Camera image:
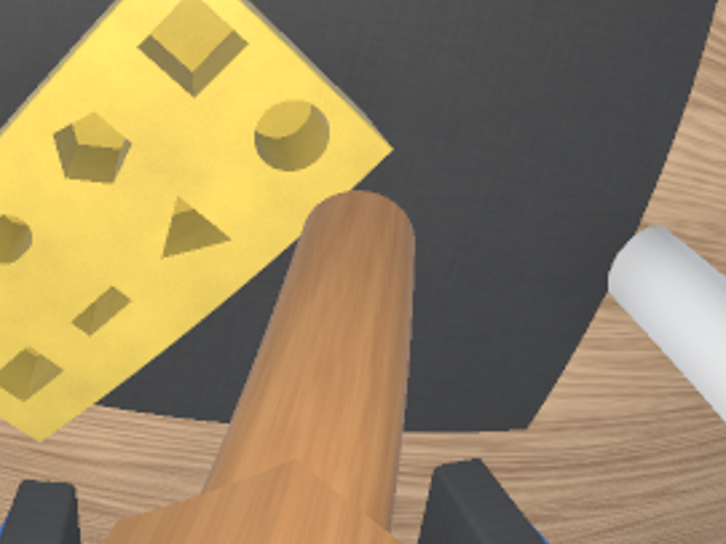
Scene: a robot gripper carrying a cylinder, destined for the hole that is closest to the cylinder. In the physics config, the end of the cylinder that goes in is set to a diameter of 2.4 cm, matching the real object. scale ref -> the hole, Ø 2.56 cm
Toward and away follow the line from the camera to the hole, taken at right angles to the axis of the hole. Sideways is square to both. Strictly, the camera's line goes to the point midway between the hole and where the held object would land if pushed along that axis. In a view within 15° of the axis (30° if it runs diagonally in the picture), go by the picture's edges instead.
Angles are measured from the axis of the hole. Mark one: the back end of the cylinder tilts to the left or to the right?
left
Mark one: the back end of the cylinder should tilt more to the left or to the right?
right
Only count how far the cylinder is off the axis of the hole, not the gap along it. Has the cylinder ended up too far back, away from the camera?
No
